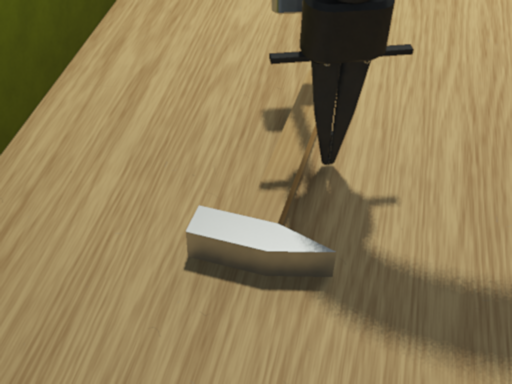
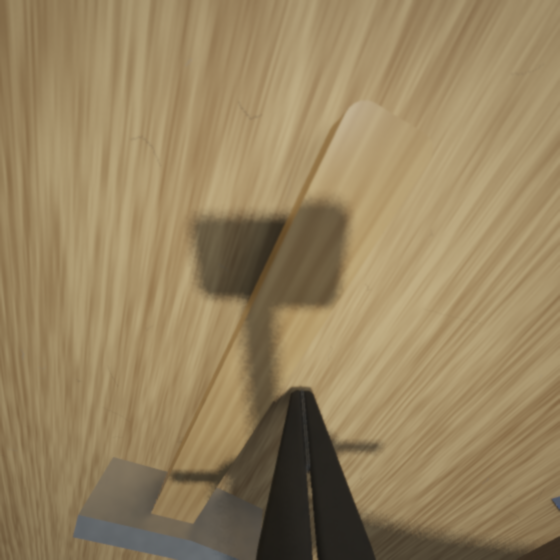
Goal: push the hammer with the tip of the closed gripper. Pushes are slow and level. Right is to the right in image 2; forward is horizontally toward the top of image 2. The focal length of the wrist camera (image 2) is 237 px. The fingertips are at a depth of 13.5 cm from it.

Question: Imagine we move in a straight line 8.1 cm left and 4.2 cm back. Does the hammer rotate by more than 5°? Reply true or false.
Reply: true
